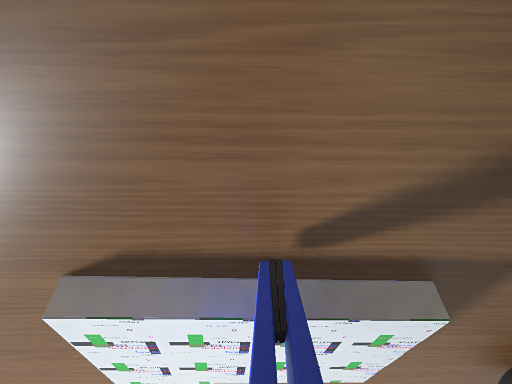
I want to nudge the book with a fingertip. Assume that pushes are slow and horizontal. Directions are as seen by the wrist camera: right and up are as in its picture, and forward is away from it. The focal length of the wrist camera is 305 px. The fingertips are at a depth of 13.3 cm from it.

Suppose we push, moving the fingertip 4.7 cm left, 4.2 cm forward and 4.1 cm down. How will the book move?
It slides, and turns counterclockwise by about 20° (seen from above).
